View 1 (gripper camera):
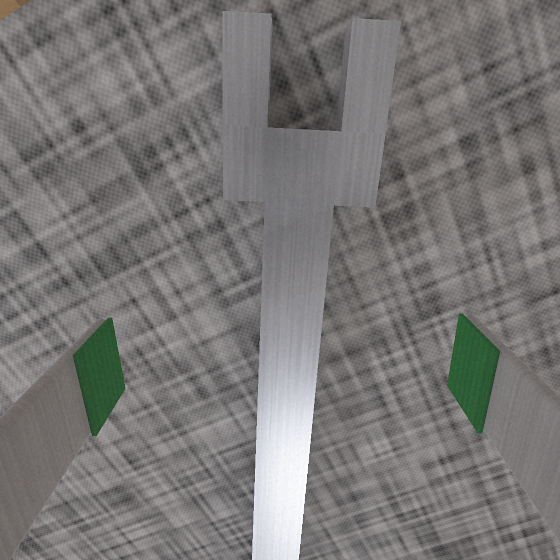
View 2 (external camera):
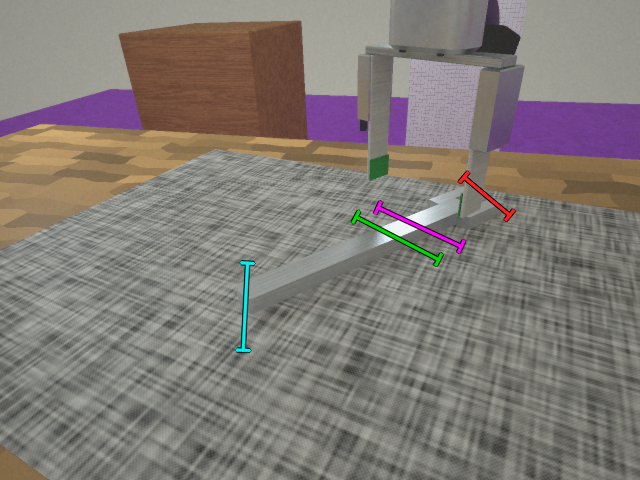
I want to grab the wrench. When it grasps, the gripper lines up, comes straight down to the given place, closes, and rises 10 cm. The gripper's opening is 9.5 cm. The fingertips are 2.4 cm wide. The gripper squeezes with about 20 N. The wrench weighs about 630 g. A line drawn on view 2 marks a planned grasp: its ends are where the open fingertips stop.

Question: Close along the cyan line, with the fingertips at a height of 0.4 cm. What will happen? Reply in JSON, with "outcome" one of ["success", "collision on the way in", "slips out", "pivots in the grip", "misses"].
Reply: {"outcome": "pivots in the grip"}
